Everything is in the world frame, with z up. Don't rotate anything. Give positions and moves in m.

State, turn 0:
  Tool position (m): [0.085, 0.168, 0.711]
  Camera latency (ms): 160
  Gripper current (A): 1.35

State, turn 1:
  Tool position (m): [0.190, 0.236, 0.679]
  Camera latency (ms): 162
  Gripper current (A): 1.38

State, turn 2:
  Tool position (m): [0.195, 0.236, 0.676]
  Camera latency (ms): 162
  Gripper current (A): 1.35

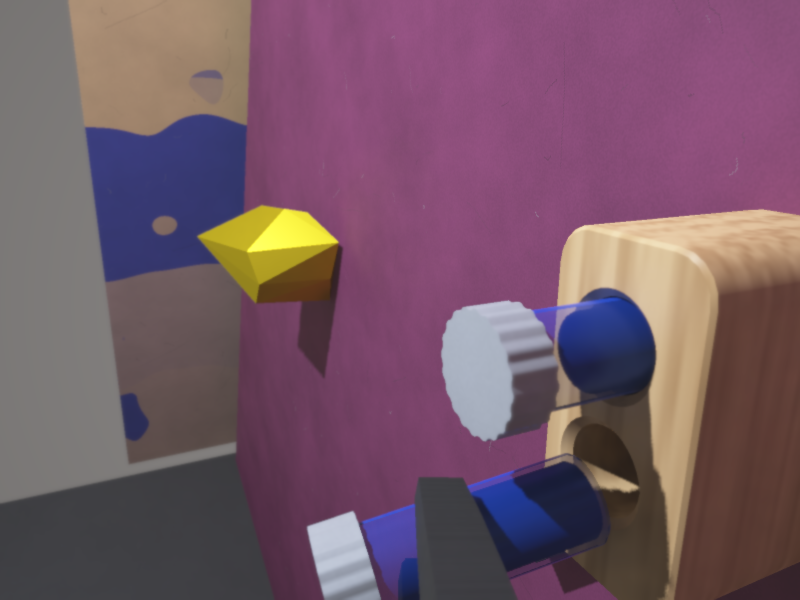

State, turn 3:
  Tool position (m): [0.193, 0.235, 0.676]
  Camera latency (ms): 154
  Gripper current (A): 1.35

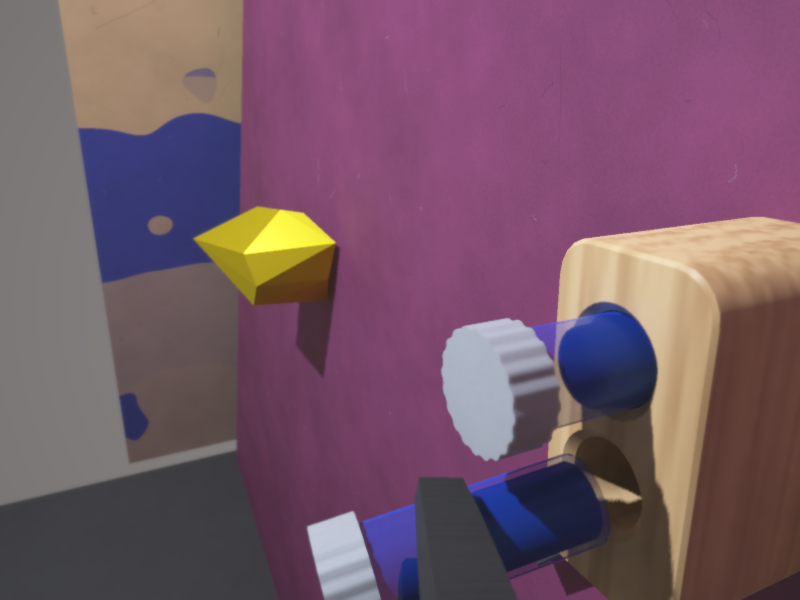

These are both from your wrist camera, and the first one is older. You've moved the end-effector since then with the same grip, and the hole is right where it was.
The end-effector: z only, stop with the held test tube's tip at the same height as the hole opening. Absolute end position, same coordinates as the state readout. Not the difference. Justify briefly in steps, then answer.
Now at [0.193, 0.235, 0.676]
Move by [0.000, 0.000, -0.003]
x: 0.193 + 0.000 = 0.193
y: 0.235 + 0.000 = 0.235
z: 0.676 - 0.003 = 0.673
Answer: [0.193, 0.235, 0.673]
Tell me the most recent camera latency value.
154 ms
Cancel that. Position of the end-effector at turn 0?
[0.085, 0.168, 0.711]
